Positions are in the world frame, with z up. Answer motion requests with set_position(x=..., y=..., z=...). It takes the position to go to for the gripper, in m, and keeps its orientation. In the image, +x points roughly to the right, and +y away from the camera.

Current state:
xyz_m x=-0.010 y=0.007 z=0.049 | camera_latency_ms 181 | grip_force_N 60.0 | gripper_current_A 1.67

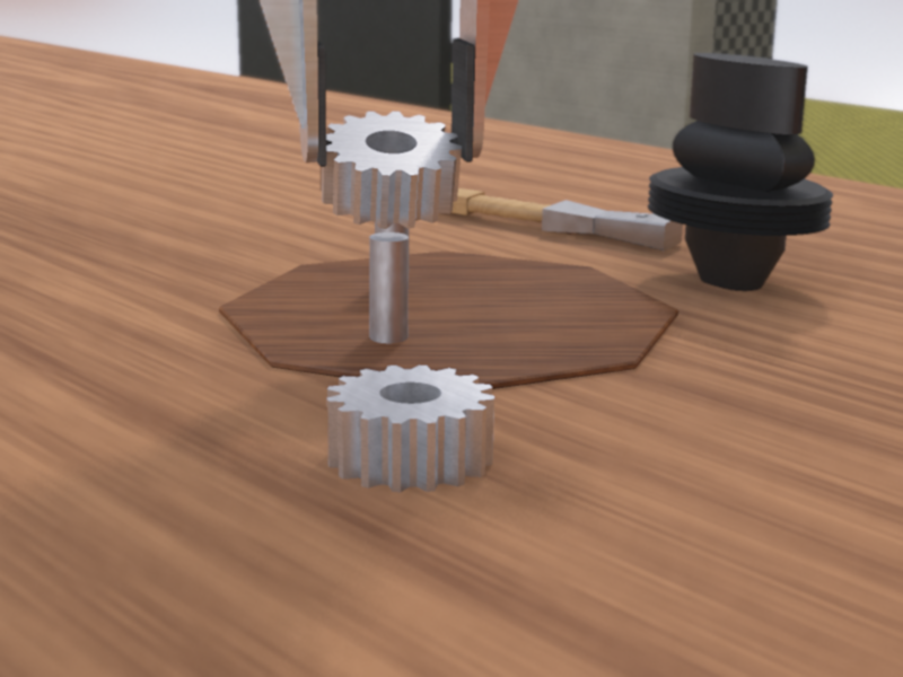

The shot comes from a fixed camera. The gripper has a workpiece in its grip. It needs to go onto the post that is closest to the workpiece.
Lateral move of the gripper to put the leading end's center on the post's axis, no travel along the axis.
set_position(x=-0.010, y=0.008, z=0.049)

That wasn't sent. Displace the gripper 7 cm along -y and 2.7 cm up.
set_position(x=-0.010, y=-0.063, z=0.076)
